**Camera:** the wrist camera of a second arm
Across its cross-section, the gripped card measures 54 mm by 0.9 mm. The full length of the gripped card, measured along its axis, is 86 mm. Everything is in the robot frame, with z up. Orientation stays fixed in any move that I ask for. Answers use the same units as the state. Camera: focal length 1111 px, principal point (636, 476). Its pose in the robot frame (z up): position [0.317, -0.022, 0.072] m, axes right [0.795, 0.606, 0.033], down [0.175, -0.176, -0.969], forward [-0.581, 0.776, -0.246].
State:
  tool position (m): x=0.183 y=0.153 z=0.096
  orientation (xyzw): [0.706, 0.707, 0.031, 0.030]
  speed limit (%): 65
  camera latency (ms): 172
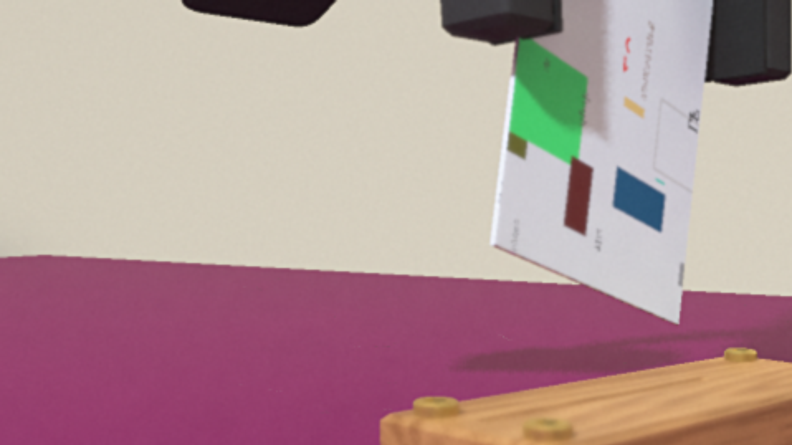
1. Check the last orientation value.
[0.706, 0.707, 0.031, 0.030]

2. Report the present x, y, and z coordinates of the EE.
x=0.183 y=0.153 z=0.096

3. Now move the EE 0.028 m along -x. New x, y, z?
x=0.155 y=0.153 z=0.096
